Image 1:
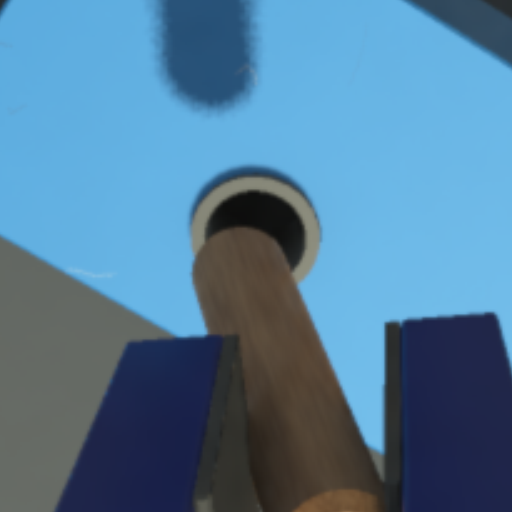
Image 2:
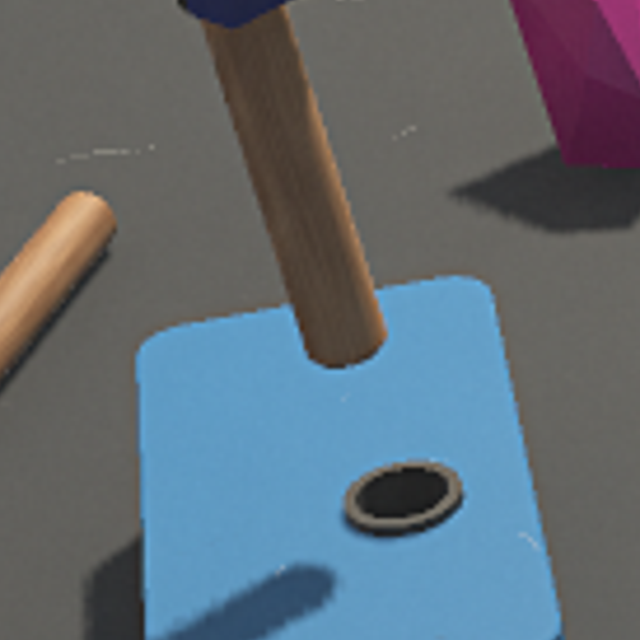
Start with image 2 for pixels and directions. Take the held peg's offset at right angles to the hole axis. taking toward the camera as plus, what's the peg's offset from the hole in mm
+2.1 mm

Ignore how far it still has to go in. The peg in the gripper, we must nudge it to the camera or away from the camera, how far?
Away from the camera, 2.1 mm.

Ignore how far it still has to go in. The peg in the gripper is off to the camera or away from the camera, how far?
To the camera, 2.1 mm.

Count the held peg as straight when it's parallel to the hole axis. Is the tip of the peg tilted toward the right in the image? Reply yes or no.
yes

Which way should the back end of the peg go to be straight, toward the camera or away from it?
Toward the camera, by 8°.

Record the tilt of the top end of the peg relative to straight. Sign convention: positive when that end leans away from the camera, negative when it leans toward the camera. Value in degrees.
8°

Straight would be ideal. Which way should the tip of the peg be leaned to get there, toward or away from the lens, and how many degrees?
Away from the lens, 8°

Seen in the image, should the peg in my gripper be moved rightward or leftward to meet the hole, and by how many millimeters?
Rightward, 2.6 mm
